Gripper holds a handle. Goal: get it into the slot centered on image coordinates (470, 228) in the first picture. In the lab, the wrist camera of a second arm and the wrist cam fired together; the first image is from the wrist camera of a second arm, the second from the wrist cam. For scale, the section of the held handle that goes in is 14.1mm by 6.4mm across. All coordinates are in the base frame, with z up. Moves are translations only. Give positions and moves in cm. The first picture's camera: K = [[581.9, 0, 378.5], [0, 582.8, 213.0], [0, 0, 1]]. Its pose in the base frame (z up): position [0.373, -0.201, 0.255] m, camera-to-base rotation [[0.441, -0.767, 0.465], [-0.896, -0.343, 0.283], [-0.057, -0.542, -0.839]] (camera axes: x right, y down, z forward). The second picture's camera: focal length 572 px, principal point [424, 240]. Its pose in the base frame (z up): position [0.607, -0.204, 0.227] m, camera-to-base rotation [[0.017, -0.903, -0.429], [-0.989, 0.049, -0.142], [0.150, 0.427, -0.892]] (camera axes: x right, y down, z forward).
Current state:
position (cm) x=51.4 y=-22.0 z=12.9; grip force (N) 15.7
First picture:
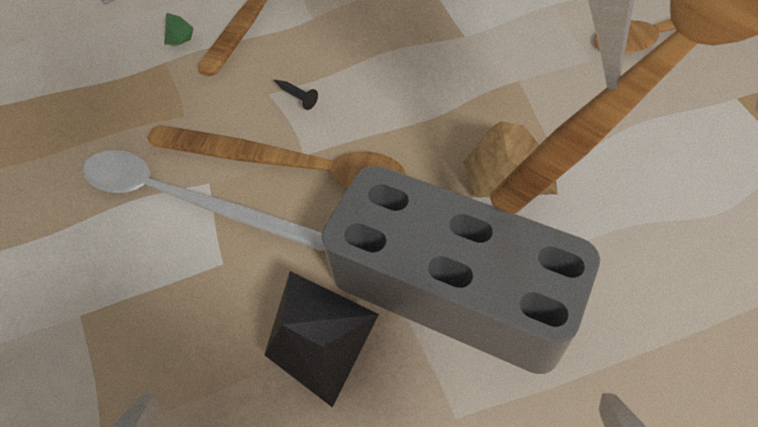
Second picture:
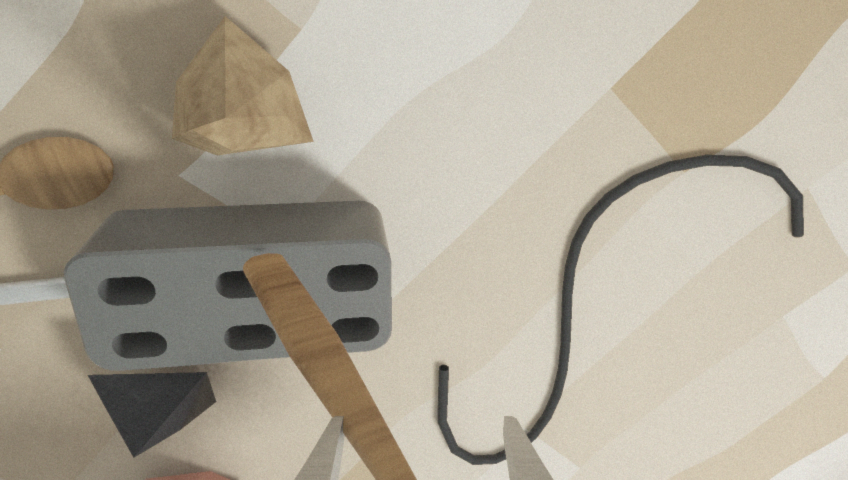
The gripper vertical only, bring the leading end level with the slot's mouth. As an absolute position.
x=51.4 y=-22.0 z=12.4
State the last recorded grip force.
15.7 N
